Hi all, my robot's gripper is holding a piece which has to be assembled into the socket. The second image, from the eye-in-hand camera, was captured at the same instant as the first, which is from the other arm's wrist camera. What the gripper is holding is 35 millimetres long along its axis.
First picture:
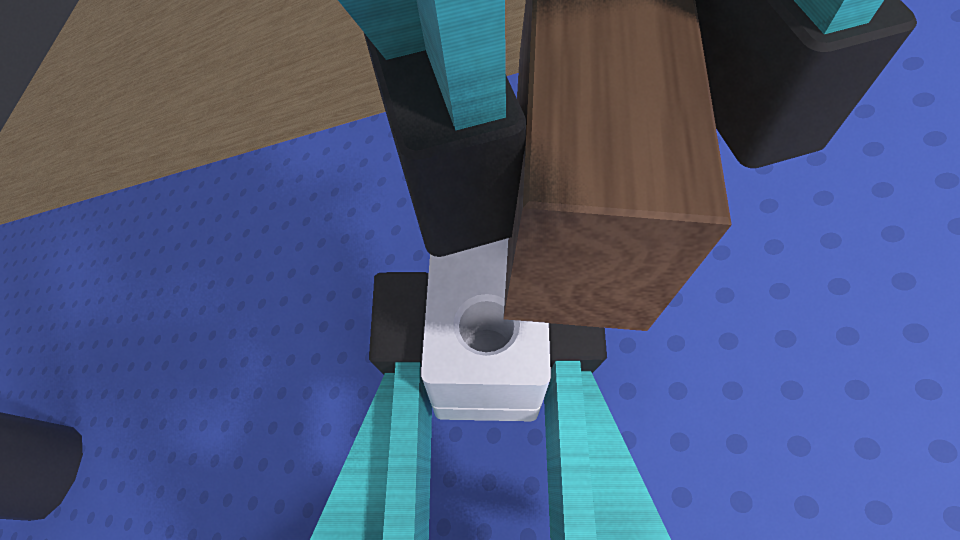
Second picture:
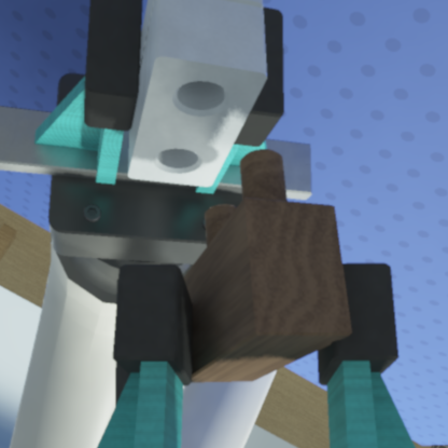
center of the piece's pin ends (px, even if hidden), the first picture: [557, 229]
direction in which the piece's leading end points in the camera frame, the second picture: [-0.07, -0.95, 0.31]
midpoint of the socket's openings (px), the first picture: [487, 261]
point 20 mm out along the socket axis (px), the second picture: [188, 226]
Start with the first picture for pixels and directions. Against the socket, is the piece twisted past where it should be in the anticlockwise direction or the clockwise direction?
clockwise
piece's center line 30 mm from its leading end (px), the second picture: [252, 335]
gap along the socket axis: 10.5 mm
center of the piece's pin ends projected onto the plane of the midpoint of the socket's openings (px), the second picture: [238, 140]
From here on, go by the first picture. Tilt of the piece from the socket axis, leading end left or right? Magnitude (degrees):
left, 2°
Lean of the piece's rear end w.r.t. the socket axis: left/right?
right
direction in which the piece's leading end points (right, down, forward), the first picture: [-0.03, 0.46, 0.89]
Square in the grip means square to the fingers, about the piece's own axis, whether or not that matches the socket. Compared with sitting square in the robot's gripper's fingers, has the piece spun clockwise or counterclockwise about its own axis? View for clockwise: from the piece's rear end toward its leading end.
clockwise
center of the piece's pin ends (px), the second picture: [240, 187]
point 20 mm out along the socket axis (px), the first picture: [487, 188]
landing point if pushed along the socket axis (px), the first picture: [550, 264]
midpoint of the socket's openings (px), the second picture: [188, 133]
